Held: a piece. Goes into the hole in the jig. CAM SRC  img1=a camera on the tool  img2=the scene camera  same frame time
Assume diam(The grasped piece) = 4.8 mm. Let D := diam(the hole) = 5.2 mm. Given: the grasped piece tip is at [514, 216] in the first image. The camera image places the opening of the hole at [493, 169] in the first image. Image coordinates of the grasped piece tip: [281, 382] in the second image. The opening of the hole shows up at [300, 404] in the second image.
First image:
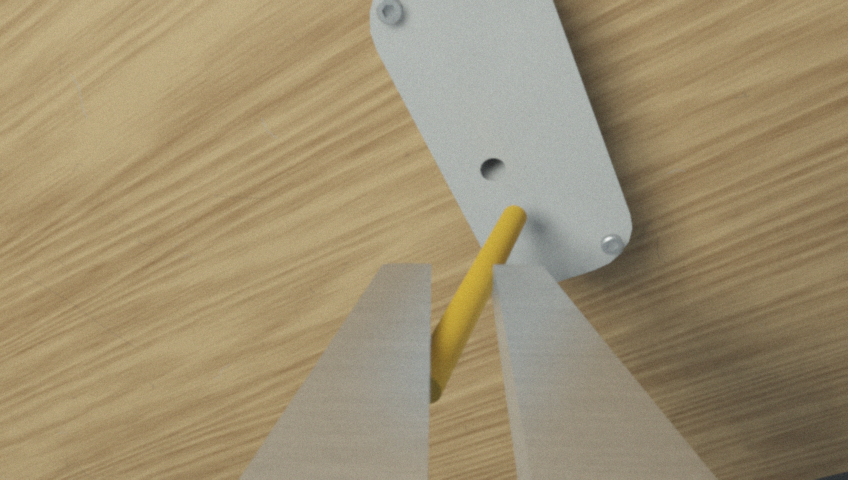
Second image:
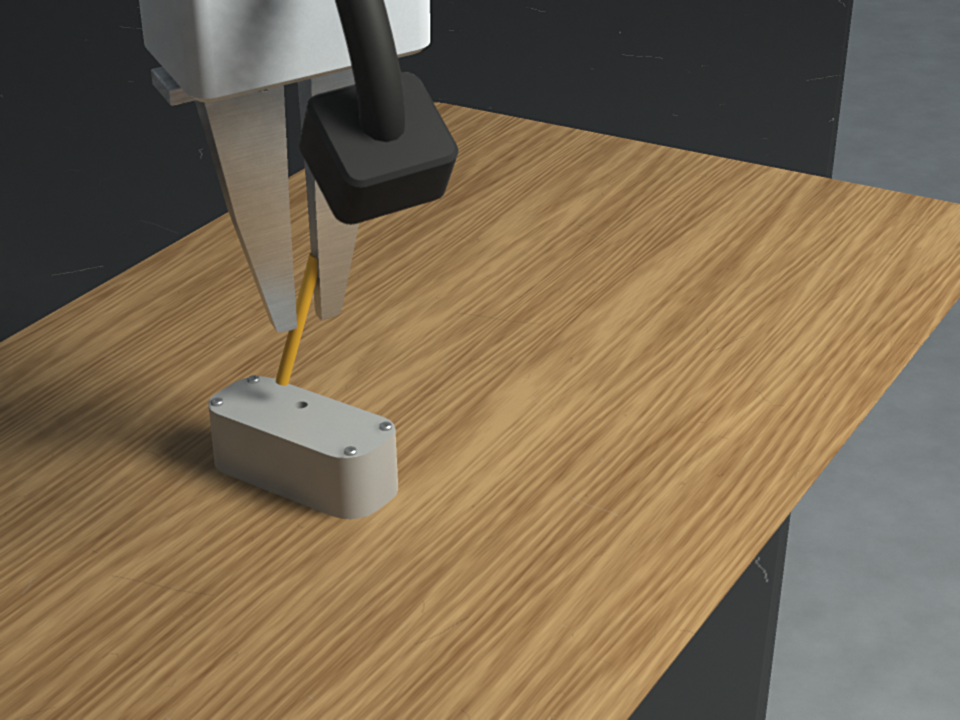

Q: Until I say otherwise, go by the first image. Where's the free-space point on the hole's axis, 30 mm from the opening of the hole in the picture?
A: [498, 257]
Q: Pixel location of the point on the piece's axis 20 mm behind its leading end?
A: [488, 265]
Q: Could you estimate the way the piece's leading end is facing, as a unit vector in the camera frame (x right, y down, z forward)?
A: [0.34, -0.44, 0.83]
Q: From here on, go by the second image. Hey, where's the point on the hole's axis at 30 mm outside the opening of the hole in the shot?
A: [295, 332]
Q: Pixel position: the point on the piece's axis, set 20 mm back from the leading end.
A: [294, 334]
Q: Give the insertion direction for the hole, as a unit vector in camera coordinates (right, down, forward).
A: [0.02, 0.88, 0.48]
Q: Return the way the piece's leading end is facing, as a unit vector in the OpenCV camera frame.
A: [-0.28, 0.86, 0.42]
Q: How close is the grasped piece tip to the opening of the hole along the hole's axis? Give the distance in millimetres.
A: 8 mm
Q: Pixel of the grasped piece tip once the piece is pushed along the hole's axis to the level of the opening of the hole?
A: [283, 400]
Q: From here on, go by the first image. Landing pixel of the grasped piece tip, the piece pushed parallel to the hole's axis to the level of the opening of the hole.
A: [512, 196]
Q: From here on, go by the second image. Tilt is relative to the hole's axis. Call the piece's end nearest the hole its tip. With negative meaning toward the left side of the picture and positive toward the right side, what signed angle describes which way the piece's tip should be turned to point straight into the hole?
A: +17°
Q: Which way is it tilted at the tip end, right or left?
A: left
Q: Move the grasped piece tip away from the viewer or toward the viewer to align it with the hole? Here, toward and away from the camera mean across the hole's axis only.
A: Toward
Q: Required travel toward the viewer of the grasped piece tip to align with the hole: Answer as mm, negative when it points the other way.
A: 4
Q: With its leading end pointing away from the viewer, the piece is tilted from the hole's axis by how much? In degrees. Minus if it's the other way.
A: 0
